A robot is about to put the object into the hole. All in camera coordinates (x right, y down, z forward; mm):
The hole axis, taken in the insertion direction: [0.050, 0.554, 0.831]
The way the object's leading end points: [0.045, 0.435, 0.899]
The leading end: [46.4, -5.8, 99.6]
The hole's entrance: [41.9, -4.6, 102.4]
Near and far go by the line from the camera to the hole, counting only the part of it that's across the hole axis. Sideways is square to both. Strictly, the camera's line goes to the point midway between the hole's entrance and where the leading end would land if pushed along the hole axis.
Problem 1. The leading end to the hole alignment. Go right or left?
Left

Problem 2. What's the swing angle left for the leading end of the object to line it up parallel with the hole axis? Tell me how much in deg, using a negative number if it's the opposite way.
-5

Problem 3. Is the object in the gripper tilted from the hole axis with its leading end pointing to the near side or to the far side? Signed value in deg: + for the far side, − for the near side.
6
